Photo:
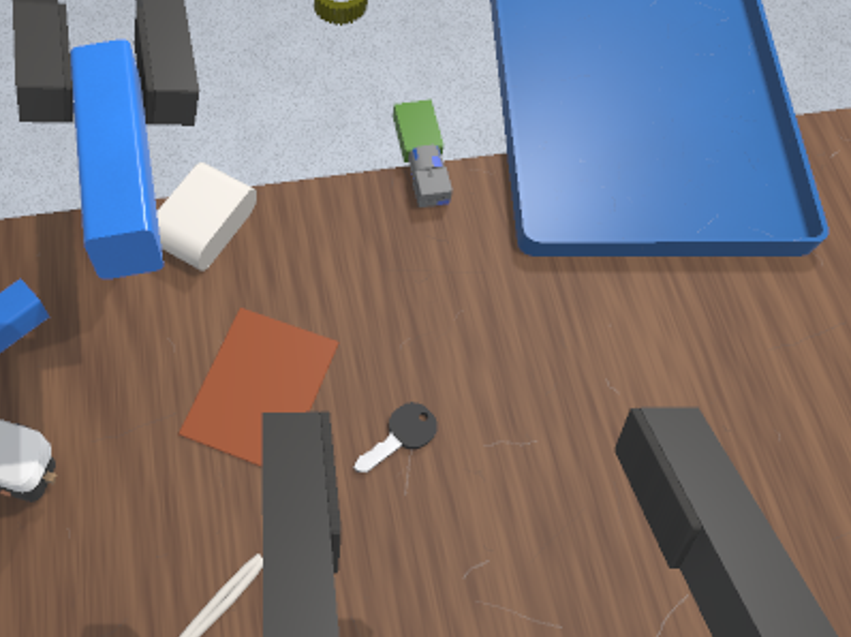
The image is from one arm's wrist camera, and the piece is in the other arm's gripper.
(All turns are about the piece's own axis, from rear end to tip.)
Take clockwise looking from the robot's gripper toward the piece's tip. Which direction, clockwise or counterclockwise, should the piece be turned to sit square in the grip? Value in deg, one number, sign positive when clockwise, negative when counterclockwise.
-15
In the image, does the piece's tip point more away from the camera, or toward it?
Toward
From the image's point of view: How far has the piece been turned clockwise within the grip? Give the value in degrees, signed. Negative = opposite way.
-15
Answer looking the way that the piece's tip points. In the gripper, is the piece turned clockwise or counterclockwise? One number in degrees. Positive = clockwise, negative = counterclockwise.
15
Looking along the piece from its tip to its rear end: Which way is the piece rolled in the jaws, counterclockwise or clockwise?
Counterclockwise
